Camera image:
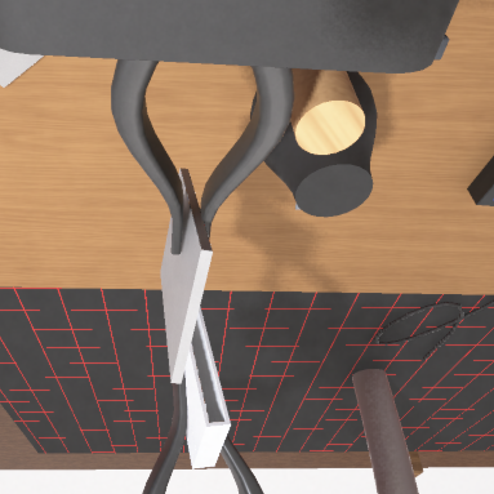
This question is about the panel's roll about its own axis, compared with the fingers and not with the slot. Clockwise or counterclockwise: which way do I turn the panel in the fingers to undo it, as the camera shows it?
clockwise
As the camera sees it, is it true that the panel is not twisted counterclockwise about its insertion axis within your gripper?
No
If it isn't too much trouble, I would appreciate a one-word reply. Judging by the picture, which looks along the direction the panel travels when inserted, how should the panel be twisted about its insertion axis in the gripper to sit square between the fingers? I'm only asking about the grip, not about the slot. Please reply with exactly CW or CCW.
CW
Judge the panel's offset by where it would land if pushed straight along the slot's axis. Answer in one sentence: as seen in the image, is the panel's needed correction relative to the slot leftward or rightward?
Its needed correction is rightward.
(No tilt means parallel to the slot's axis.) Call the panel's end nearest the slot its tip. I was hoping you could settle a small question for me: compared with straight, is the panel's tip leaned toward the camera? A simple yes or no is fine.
Yes
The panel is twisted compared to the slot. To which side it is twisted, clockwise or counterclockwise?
Clockwise
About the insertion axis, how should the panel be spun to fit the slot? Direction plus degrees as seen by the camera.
CCW 7°
